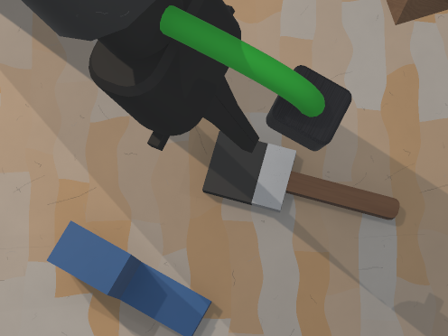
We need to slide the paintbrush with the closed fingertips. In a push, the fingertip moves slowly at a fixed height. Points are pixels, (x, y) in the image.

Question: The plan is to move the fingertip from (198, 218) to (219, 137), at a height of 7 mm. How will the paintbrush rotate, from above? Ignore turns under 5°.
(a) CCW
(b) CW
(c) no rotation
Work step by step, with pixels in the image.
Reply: In the image, it goes mostly up.
The center of mass is at (282, 180).
The push's line passes left of the center of mass.
Pushing up, left of the center of mass, turns it clockwise.
Answer: b
